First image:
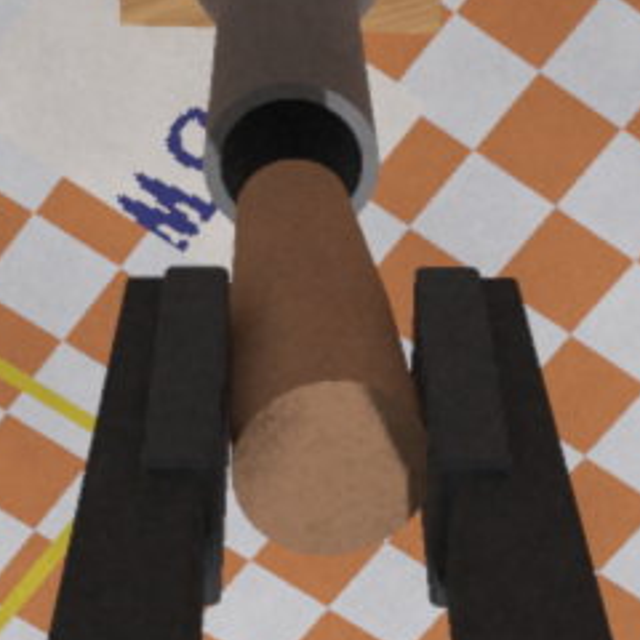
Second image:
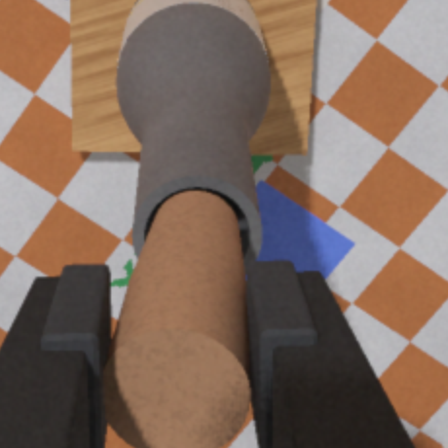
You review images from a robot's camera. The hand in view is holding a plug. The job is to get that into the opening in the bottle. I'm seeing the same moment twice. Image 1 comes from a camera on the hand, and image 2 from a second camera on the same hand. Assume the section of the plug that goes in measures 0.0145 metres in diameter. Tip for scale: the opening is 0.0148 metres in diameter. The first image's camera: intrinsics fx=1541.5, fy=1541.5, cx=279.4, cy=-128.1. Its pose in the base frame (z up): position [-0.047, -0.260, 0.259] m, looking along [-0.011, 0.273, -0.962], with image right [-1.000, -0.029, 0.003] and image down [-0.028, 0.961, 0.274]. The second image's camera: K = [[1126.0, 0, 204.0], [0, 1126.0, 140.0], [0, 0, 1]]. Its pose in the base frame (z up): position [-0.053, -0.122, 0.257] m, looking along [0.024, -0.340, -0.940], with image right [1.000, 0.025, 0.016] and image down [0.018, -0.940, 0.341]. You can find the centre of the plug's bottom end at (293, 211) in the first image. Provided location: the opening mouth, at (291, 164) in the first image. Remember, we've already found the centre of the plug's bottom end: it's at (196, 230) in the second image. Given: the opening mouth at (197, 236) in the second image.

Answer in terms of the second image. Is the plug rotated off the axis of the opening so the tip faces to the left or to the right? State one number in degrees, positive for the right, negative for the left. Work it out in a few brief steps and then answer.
Tip at (196, 230)
30 mm back along its center line: (181, 344)
If it were straight, that would be at (198, 344)
The difference has a component of 17.3 px to the left
At about 9.13 px/mm, that's 17.3 / 9.13 = 1.9 mm
Its back end leans asin(1.9 / 30) = 4° that way, so its tip points to the right
Final answer: 4
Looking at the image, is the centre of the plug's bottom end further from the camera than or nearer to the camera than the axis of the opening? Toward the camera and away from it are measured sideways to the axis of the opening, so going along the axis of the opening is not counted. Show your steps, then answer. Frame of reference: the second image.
The second image: tip at (196, 230), opening at (197, 236)
The first image: tip at (293, 211), opening at (291, 164)
Let g be the gap along the axis, d the offset away from the second image's camera, and s the offset to the right in the second image
s ≈ -0.1 mm
In the second image it looks -0.8 mm out along the axis: 0.42 g + 0.91 d = -0.8
In the first image it looks 4.7 mm out along the axis: 0.45 g - 0.89 d - 0.01 s = 4.7
Solving: g = 4.6 mm, d = -3.0 mm
Final answer: nearer
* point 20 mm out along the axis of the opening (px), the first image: (293, 265)
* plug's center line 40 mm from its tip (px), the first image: (332, 468)
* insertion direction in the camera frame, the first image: [0.00, -0.27, 0.96]
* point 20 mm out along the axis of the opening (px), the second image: (198, 305)
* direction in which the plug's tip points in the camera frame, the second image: [0.05, -0.34, 0.94]
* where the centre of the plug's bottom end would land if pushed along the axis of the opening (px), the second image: (195, 216)
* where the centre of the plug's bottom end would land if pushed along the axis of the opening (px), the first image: (292, 190)
